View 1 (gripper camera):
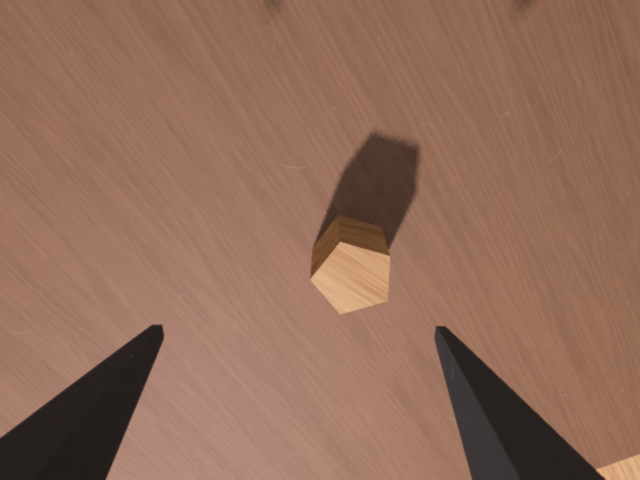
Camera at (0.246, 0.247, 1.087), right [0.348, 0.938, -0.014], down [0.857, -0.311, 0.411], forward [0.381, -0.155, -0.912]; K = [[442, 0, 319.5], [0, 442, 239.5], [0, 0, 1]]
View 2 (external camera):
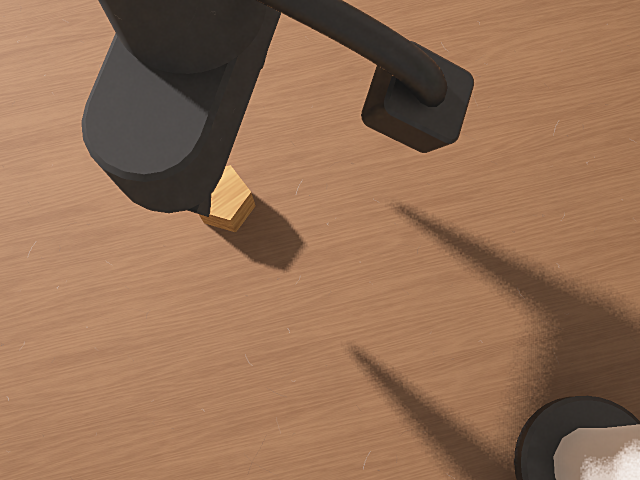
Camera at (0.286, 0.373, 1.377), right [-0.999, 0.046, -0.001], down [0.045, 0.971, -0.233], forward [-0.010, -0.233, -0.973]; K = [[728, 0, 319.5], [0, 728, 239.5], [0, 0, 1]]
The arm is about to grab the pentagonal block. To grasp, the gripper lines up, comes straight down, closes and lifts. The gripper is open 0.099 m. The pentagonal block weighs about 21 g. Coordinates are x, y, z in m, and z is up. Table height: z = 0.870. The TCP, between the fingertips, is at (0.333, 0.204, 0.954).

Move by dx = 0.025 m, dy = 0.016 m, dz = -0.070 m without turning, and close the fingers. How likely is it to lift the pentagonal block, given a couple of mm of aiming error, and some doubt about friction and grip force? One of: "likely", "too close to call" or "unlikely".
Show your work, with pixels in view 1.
Open fingertips: (257, 280) and (446, 280)
Their height above the table: 0.014 m
Way in: clear.
The fingers overlap it by 0.020 m from their tips.
Width at the pads: 0.033 m
Once gripped, the pads press on it about 20° from head-on.
Weight: about 21 g
Center of mass: (351, 262), 0.013 m horizontally from the middle of where it's gripped
The pads can hold that.
Answer: likely
